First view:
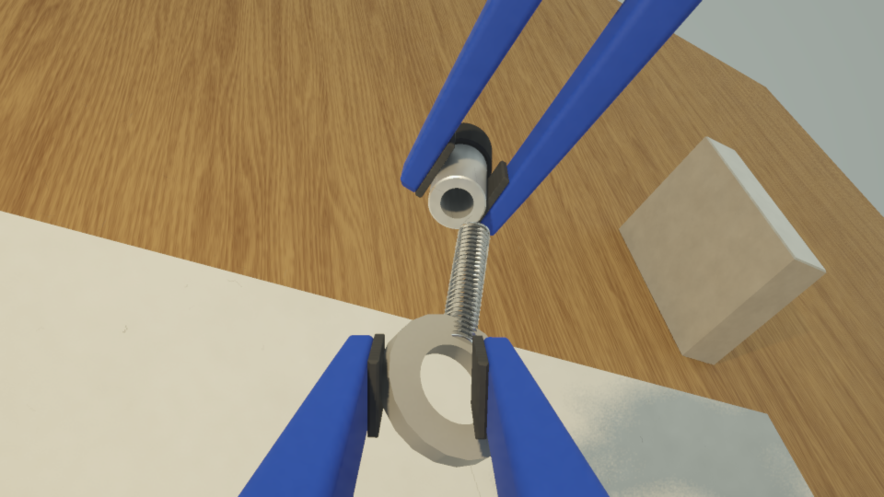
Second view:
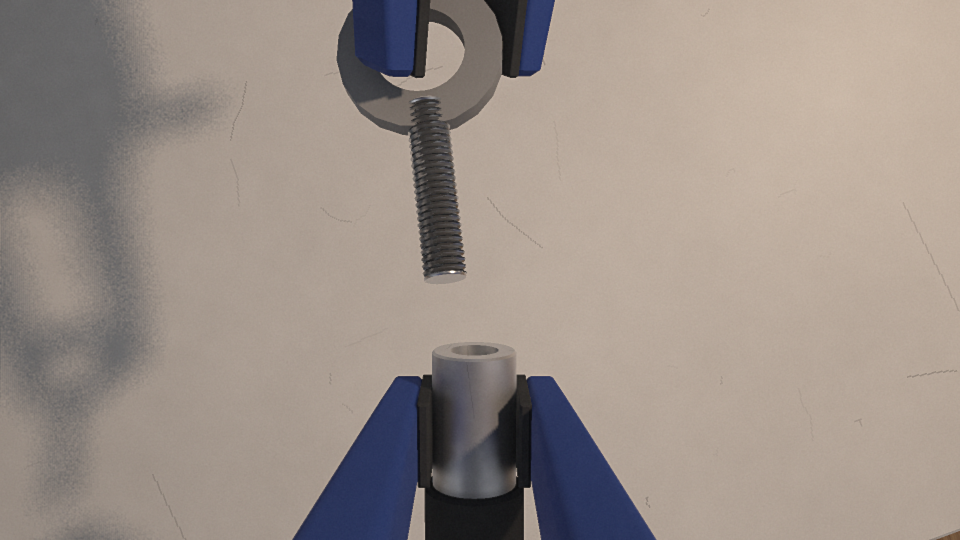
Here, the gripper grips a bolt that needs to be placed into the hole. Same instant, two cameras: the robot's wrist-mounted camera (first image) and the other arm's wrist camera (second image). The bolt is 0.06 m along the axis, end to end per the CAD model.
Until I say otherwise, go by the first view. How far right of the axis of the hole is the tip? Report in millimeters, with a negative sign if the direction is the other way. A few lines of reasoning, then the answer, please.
Tip at (474, 232), hole at (457, 203)
Gap along the axis ≈ 13.0 mm
Pushed straight in, it lands at (475, 210)
Its miss has a component of 19.0 px right
Scale that way ≈ 3.84 px/mm
Offset = 19.0 / 3.84 = 4.9 mm
Answer: 4.9

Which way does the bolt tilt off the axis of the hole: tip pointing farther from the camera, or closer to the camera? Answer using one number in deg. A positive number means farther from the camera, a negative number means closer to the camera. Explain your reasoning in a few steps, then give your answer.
If it were straight, the bolt would be seen about 26° from end-on
It's seen about 47° from end-on
Its back end leans 47 - 26 = 21° farther from the camera, so its tip points closer to the camera
Answer: -21

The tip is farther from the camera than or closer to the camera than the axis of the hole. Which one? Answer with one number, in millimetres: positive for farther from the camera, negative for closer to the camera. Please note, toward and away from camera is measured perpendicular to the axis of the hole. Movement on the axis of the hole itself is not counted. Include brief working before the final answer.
The first view: tip at (474, 232), hole at (457, 203)
The second view: tip at (445, 279), hole at (474, 350)
Let g be the gap along the axis, d the offset away from the first view's camera, and s the offset to the right in the first view
s ≈ 4.9 mm
In the first view it looks 6.5 mm out along the axis: 0.41 g + 0.91 d - 0.03 s = 6.5
In the second view it looks 12.4 mm out along the axis: 0.98 g + 0.19 d - 0.1 s = 12.4
Solving: g = 12.9 mm, d = 1.5 mm
Answer: 1.5

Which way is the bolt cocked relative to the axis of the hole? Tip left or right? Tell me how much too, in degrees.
Right, 4°

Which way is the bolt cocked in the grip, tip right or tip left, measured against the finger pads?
Right
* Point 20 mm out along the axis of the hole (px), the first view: (453, 237)
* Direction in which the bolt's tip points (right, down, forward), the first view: [0.15, -0.74, 0.66]
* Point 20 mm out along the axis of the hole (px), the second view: (474, 238)
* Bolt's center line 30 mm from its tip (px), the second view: (428, 122)
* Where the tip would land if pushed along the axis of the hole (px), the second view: (445, 351)

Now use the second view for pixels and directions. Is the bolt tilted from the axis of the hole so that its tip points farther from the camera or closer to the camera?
Closer

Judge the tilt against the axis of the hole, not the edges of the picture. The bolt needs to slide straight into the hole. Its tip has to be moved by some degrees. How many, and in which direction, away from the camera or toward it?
20 degrees, away from the camera.
